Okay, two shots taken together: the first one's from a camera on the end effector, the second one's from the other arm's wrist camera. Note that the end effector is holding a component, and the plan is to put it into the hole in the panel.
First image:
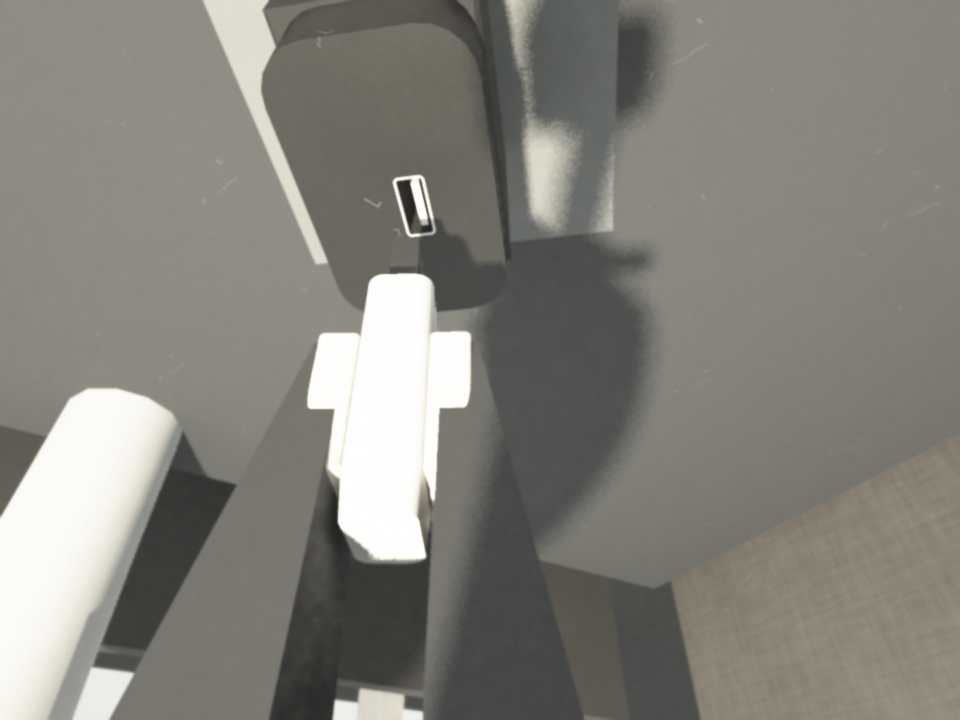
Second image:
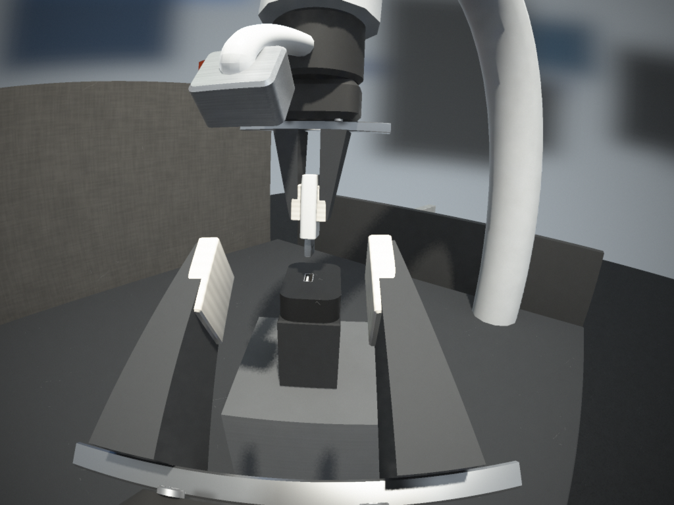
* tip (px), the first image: (410, 262)
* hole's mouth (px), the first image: (415, 207)
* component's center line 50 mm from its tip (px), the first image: (385, 527)
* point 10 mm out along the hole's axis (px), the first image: (411, 238)
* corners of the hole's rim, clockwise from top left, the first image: (394, 180), (421, 176), (434, 232), (409, 235)
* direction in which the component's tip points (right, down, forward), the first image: [-0.01, -0.77, 0.63]
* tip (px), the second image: (309, 254)
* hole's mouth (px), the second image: (308, 277)
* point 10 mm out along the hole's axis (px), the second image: (309, 263)
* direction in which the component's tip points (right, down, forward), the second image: [-0.04, 0.96, 0.27]
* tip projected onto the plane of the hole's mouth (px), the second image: (308, 276)
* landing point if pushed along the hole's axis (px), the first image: (416, 211)
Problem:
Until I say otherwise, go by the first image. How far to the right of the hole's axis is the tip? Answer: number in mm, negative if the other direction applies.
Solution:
0.3
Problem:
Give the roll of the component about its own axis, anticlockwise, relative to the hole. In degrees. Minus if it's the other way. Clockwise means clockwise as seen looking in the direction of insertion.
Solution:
-8
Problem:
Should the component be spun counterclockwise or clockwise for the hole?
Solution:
Counterclockwise
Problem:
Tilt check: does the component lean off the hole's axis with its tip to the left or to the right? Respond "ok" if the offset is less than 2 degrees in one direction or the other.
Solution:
ok
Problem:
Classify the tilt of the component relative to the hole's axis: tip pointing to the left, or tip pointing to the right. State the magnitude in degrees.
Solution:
left, 1 degree
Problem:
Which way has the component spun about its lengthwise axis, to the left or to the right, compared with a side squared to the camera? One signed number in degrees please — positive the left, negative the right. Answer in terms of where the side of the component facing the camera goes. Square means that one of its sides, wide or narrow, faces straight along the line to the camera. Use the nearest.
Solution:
9
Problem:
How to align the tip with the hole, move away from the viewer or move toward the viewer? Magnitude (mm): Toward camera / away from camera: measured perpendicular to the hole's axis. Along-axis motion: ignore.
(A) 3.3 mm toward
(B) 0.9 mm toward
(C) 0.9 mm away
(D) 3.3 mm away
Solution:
B
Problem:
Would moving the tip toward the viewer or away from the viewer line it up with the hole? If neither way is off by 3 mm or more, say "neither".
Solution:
neither
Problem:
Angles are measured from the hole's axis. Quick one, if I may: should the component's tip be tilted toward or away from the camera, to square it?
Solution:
Away
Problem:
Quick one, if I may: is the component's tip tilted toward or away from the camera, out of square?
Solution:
Toward
